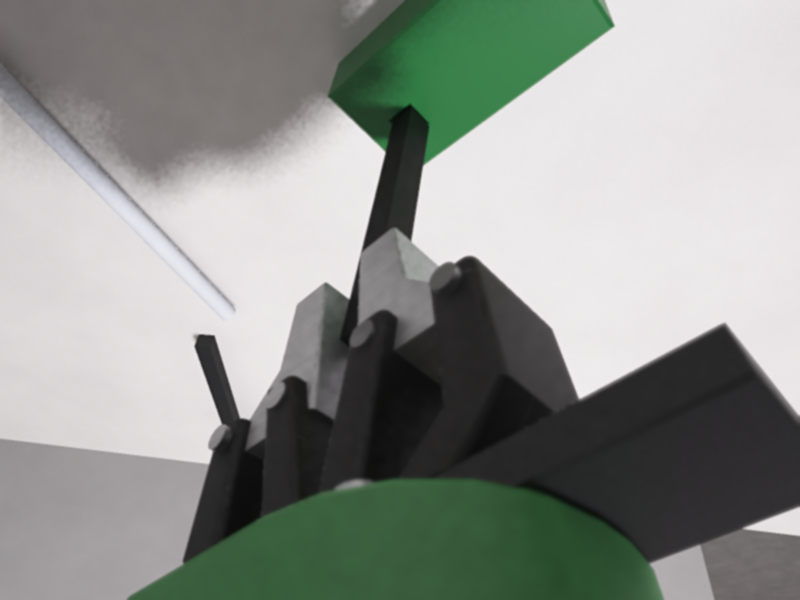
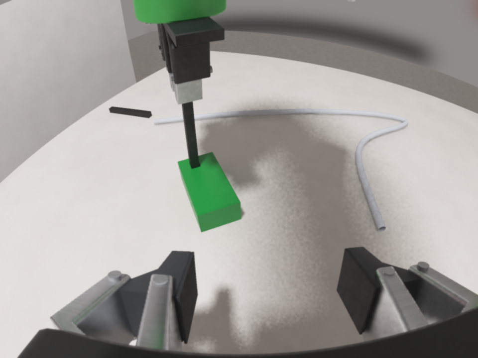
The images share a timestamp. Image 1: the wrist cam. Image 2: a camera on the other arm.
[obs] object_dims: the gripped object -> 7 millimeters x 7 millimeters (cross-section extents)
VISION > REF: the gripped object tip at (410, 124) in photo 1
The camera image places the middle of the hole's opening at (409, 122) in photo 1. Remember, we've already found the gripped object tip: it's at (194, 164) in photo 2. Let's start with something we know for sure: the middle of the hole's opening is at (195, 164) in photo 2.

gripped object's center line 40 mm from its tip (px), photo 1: (392, 214)
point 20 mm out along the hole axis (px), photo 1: (403, 165)
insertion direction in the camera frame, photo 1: [0.08, -0.72, 0.69]
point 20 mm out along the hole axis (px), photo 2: (191, 145)
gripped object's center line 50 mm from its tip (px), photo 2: (188, 110)
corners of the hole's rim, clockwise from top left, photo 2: (190, 163), (198, 161), (200, 166), (192, 168)
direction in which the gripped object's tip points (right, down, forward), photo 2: [-0.01, 0.74, 0.67]
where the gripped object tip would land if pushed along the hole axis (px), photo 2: (194, 165)
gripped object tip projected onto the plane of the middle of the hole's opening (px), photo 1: (411, 123)

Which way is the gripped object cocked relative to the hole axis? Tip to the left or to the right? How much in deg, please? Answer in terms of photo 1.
right, 2°

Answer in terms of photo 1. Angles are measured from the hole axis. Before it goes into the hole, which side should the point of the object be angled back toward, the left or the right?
It should be angled back toward the left.

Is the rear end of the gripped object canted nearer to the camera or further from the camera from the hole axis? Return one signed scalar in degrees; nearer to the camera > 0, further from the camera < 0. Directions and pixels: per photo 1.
2

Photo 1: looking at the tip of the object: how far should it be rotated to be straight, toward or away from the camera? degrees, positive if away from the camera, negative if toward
-2°

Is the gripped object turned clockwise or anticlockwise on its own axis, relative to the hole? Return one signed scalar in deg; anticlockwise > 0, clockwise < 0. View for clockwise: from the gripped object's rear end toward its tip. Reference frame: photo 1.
0
